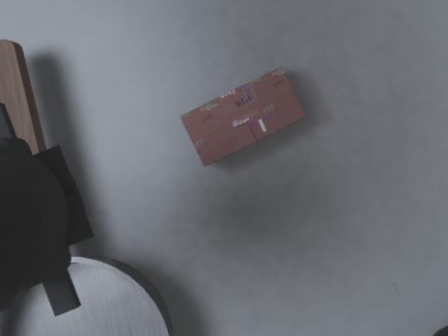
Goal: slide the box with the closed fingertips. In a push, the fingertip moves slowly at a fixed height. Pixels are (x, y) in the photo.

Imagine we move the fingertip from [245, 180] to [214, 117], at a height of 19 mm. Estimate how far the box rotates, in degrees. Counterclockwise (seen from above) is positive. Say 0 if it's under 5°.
-44
